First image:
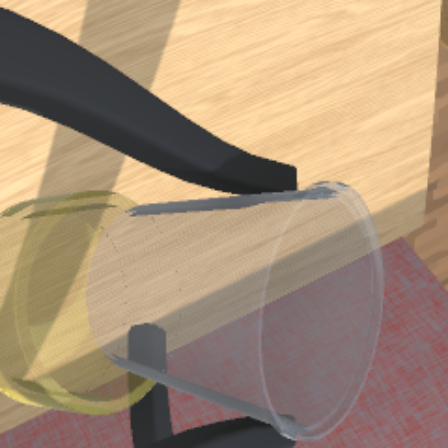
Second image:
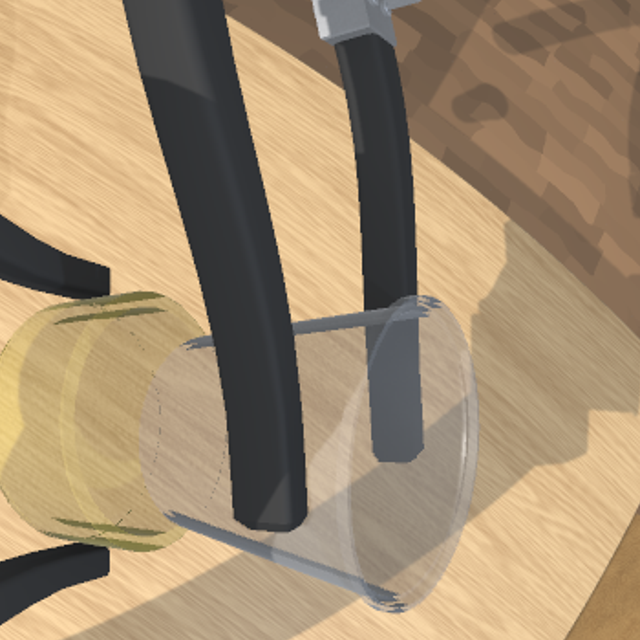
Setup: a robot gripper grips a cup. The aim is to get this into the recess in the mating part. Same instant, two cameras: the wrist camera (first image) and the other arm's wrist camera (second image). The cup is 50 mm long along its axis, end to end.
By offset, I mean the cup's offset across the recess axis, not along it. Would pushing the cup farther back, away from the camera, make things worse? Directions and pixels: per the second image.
Yes

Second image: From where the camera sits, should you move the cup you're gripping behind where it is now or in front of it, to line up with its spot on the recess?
In front

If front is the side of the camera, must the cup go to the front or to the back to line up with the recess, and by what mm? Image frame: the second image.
To the front, 4.0 mm.

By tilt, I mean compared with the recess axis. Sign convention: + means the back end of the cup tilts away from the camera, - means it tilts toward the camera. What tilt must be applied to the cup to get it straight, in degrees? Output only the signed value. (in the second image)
+5.8

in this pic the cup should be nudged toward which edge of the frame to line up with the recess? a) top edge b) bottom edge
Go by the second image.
a

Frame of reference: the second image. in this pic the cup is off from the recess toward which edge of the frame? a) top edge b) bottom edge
b

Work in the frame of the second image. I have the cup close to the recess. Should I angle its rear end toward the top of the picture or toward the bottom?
Top

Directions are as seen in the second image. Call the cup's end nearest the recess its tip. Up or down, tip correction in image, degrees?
Down 3.9°

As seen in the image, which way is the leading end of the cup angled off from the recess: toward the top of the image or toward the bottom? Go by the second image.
top
